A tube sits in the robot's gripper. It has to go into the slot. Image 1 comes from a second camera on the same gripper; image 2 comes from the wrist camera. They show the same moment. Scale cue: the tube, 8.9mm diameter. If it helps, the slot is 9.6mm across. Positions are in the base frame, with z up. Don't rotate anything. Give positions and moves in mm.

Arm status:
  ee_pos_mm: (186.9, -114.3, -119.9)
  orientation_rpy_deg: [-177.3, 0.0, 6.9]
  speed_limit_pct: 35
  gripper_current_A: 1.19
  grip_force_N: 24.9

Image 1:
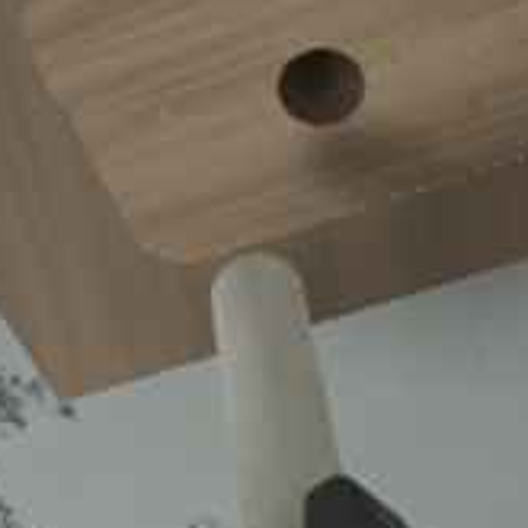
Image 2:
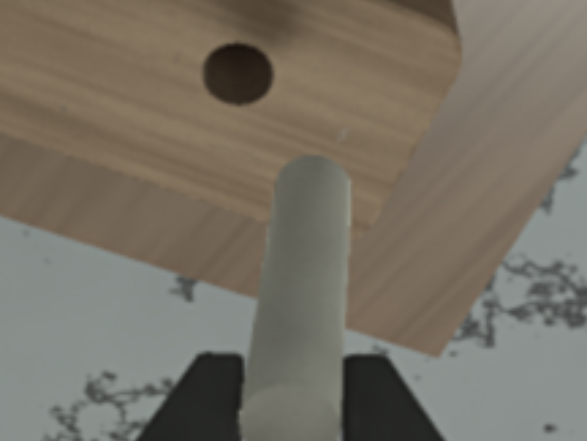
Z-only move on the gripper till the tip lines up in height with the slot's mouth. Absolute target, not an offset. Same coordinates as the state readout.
(186.9, -114.3, -145.2)
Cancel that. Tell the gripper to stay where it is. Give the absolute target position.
(186.9, -114.3, -119.9)
